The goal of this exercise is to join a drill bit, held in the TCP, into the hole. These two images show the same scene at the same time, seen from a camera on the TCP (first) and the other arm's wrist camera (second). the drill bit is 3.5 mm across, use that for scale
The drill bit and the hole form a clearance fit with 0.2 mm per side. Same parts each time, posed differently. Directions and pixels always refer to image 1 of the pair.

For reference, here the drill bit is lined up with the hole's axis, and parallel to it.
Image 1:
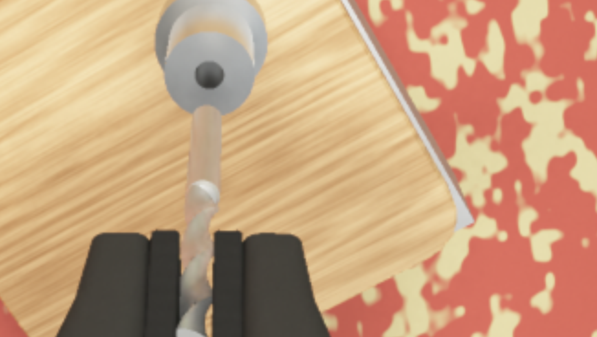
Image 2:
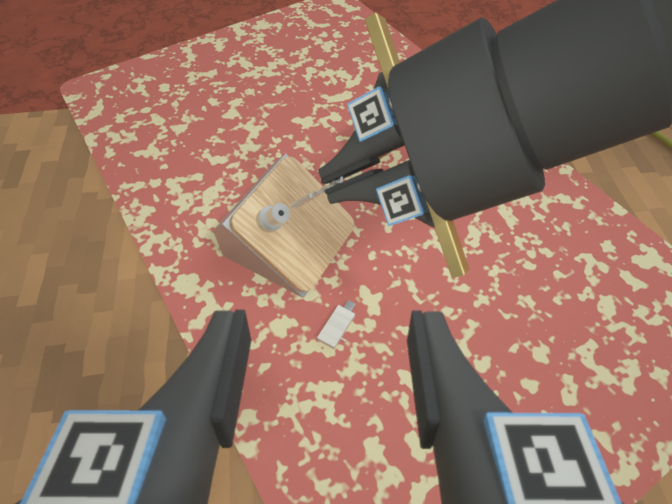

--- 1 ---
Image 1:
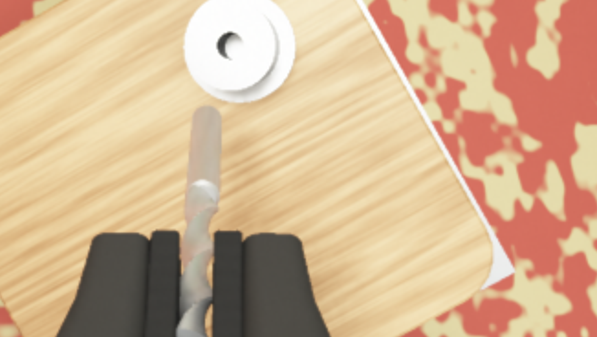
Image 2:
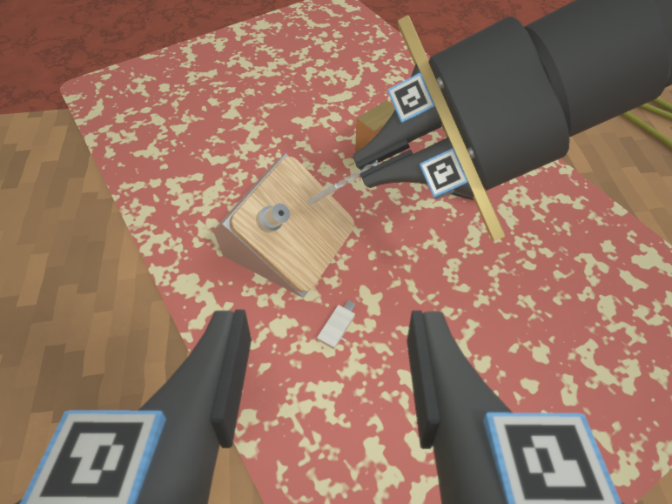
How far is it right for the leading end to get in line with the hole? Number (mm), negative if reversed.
0.9

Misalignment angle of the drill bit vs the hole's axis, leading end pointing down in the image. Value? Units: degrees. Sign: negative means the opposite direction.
-18
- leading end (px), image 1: [206, 118]

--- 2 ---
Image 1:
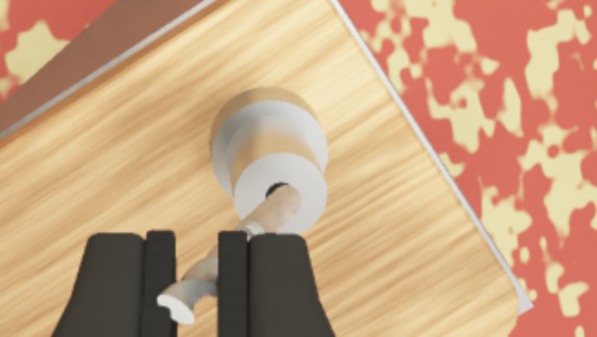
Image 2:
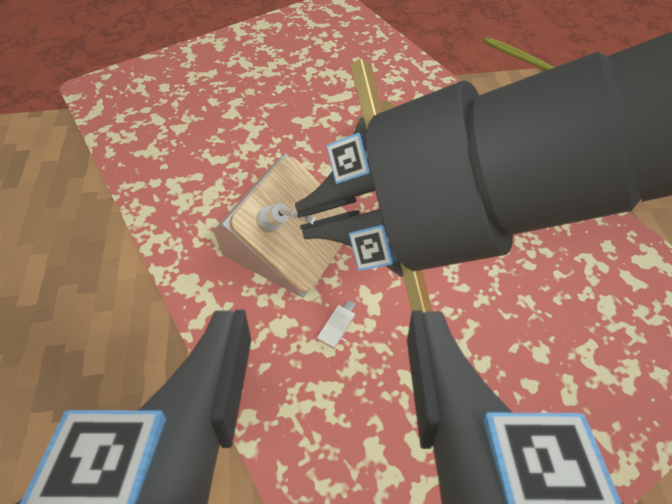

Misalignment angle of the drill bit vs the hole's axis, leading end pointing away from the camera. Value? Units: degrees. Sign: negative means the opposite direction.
18
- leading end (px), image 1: [287, 199]
